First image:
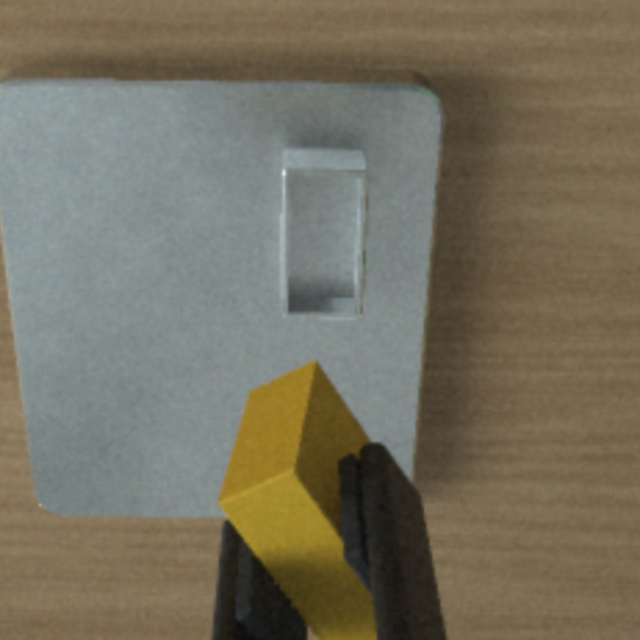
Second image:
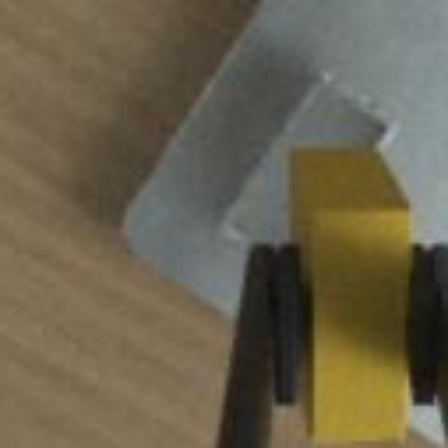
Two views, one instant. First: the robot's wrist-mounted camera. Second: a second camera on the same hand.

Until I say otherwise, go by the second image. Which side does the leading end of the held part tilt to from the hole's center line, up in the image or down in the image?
Up
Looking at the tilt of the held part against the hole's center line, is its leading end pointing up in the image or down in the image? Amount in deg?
Up, 8°
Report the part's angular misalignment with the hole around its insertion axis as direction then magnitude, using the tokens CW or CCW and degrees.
CCW 33
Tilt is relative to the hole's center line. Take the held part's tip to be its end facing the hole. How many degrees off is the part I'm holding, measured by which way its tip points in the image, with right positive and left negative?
-3°
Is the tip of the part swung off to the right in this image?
No.
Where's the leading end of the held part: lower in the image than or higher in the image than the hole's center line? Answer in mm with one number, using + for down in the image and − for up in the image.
0
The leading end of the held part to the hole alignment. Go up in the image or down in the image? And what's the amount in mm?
0 mm
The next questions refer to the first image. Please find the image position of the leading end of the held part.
(334, 449)
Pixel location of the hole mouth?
(323, 247)
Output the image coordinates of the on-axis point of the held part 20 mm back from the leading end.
(318, 559)
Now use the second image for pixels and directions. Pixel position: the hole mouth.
(307, 179)
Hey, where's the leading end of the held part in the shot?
(331, 250)
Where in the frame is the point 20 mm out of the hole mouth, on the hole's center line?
(316, 203)
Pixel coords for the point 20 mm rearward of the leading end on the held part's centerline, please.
(357, 320)
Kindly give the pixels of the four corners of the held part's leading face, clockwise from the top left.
(289, 147), (376, 145), (372, 348), (288, 352)
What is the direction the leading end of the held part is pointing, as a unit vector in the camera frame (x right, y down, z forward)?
[-0.13, -0.22, 0.97]
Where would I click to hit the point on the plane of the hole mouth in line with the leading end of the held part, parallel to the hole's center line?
(306, 178)
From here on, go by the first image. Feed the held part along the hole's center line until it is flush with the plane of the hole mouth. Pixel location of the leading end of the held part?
(325, 247)
